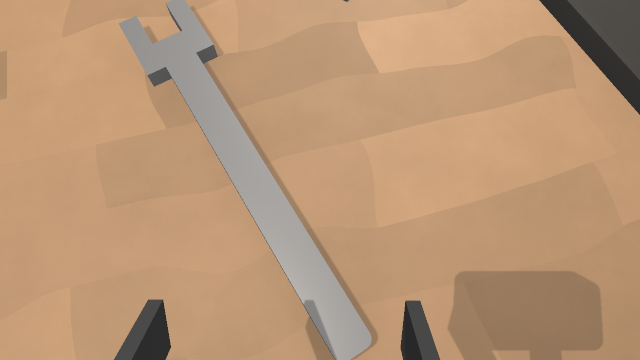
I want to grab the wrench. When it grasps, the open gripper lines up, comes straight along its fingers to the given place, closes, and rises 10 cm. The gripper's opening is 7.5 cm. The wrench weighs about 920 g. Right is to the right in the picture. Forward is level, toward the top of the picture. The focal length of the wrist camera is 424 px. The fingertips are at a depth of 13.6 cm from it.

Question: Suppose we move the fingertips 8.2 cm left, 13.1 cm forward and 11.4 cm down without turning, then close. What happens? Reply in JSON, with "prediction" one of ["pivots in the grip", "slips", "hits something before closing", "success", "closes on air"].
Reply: {"prediction": "hits something before closing"}
